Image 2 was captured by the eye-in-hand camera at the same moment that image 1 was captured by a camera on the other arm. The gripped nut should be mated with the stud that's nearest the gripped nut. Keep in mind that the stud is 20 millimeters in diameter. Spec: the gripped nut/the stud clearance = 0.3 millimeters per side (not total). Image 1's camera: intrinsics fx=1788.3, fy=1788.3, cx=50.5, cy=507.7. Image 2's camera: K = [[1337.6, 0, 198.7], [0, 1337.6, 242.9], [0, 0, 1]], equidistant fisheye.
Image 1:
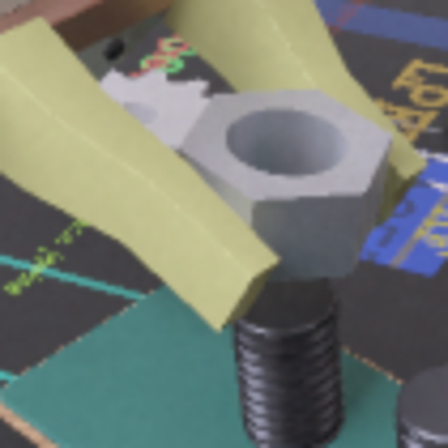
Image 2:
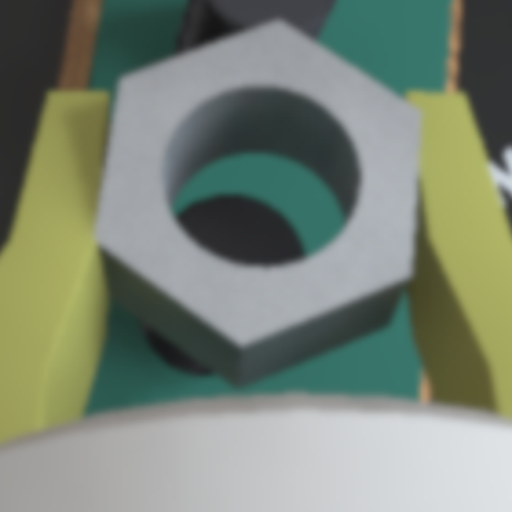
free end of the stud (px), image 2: (234, 265)
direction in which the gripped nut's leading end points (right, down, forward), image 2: [0.01, 0.36, 0.93]
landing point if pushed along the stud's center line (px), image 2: (234, 267)
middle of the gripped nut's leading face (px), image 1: (275, 225)
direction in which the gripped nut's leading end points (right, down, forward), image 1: [-0.02, 0.71, 0.70]
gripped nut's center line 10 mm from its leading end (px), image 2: (259, 200)
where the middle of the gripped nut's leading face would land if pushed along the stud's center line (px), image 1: (281, 298)
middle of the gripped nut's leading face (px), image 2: (256, 235)
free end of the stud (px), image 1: (282, 298)
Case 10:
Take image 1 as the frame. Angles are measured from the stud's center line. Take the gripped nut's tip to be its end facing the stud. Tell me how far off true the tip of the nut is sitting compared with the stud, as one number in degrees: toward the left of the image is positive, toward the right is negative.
10°
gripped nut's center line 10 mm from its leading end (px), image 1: (281, 177)
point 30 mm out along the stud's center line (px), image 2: (276, 201)
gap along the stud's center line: 16 mm
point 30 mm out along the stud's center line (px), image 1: (270, 159)
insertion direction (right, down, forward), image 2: [-0.12, 0.24, 0.96]
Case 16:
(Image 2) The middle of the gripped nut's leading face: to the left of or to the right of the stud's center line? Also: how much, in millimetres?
0 mm
